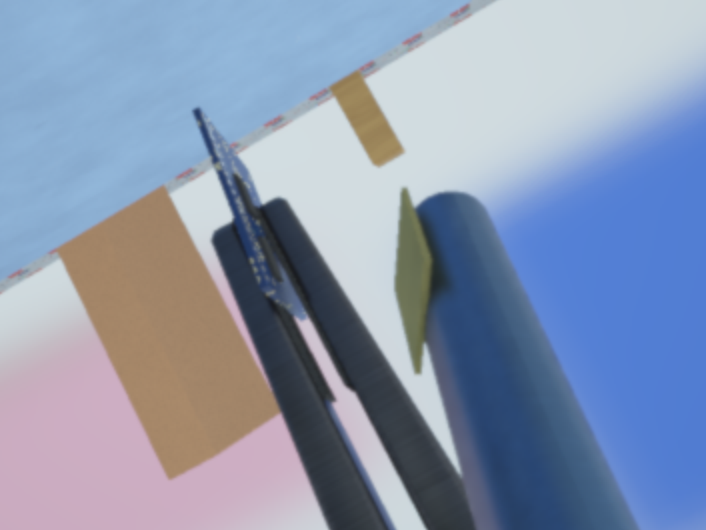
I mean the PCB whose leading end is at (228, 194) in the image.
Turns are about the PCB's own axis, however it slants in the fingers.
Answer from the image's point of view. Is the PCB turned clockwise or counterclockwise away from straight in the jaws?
clockwise
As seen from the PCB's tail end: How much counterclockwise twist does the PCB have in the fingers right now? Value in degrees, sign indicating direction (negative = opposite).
6
